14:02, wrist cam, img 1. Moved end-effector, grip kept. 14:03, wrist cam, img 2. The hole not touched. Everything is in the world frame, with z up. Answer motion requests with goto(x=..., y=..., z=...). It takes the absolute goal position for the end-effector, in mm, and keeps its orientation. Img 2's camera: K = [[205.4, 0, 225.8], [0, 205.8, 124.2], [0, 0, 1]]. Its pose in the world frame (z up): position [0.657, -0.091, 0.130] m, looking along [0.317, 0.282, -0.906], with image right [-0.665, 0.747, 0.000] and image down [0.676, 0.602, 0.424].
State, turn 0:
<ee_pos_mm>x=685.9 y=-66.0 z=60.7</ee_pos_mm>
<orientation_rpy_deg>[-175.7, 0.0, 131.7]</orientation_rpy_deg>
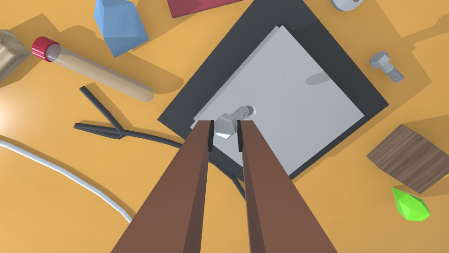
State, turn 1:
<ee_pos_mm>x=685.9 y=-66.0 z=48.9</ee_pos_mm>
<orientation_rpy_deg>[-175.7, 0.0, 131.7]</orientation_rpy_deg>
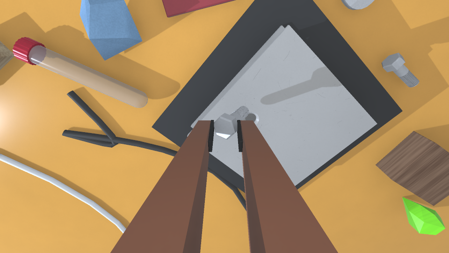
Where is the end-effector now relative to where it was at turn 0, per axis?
x=0.0 y=0.0 z=-11.8
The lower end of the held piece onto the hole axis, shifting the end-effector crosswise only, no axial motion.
goto(x=688.3, y=-57.5, z=48.9)
